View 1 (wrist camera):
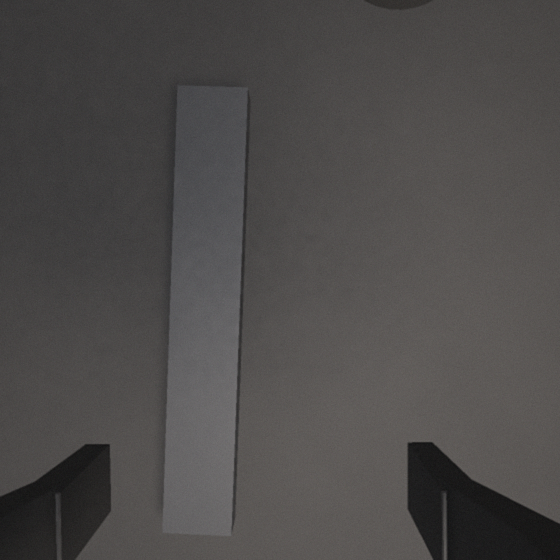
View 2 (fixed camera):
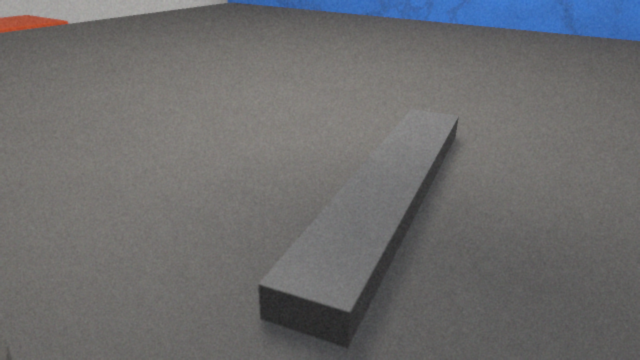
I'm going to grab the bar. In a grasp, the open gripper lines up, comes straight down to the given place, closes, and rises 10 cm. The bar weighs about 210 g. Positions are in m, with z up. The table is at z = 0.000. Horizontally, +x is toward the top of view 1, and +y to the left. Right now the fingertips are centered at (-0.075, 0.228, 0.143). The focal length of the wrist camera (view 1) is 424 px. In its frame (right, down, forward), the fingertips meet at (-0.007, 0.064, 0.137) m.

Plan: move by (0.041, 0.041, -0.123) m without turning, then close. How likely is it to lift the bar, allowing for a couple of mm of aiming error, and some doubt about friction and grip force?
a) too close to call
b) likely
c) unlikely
a

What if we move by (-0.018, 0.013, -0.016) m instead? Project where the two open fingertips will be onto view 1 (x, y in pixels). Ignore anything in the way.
(93, 506) and (358, 505)

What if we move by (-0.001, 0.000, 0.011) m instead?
(96, 497) and (417, 496)

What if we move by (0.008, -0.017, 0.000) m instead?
(163, 452) and (461, 450)

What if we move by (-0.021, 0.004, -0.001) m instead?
(101, 536) and (393, 536)
